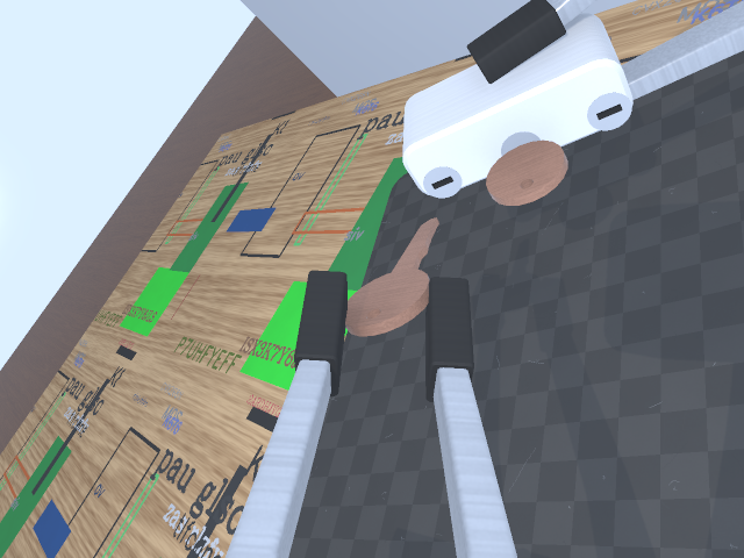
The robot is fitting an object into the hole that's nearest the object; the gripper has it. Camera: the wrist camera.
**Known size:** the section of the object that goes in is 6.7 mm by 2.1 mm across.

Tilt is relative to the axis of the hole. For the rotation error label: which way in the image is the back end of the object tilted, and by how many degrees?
Left, 18°
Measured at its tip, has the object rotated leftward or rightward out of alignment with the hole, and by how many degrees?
Rightward, 18°
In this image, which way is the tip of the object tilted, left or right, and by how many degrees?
Right, 18 degrees
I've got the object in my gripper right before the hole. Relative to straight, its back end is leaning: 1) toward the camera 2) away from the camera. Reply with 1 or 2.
1
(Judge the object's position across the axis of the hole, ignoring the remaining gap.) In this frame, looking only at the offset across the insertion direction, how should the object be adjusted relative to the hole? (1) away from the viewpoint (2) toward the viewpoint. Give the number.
1
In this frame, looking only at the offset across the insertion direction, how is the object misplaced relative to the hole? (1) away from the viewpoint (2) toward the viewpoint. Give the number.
2
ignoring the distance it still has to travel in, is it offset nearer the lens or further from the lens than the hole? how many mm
nearer the lens, 3.2 mm
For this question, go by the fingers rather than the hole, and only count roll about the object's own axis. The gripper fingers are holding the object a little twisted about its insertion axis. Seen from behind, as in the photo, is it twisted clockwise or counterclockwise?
Counterclockwise
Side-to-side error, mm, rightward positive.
-2.7 mm
